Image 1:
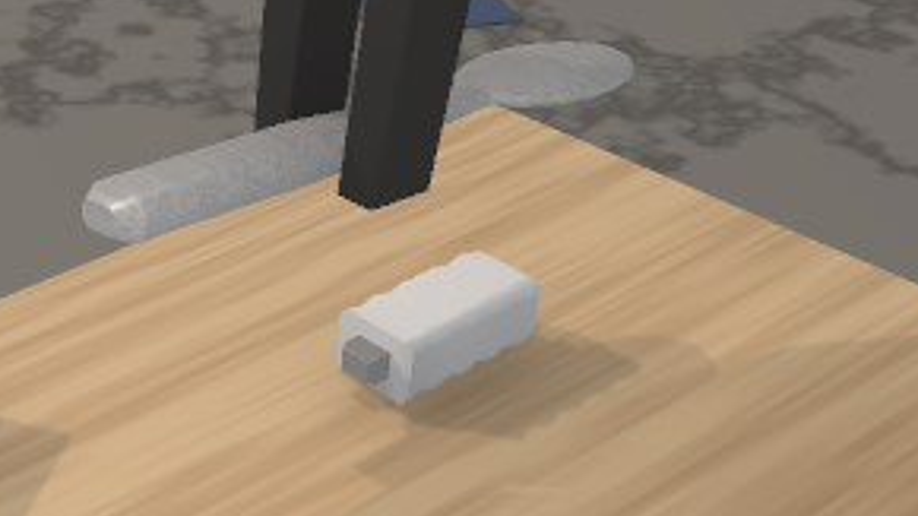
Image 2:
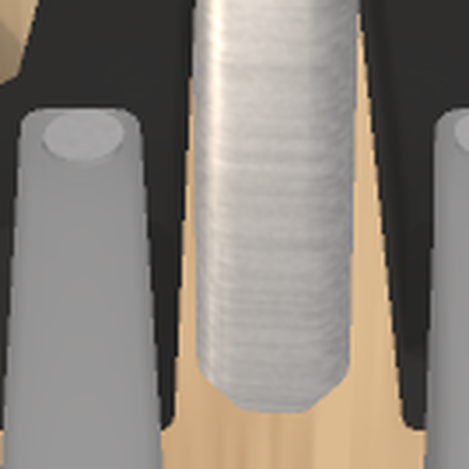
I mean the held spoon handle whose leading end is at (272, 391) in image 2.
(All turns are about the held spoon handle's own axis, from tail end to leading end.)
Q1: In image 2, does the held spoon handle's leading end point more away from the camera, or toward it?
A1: away
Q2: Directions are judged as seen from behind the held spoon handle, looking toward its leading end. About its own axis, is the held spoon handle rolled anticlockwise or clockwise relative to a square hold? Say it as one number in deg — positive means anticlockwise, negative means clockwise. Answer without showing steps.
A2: -4
